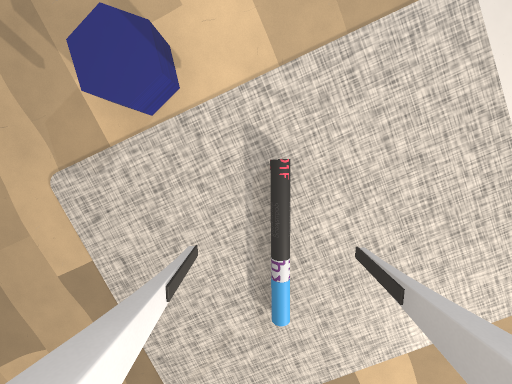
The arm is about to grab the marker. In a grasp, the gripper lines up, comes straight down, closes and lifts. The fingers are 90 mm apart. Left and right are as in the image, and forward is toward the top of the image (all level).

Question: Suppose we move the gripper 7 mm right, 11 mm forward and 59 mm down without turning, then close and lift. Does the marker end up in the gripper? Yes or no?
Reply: Yes

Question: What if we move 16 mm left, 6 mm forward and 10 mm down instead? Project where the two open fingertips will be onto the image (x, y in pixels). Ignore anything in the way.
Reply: [175, 235] and [322, 236]

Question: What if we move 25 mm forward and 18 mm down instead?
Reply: [203, 202] and [345, 203]
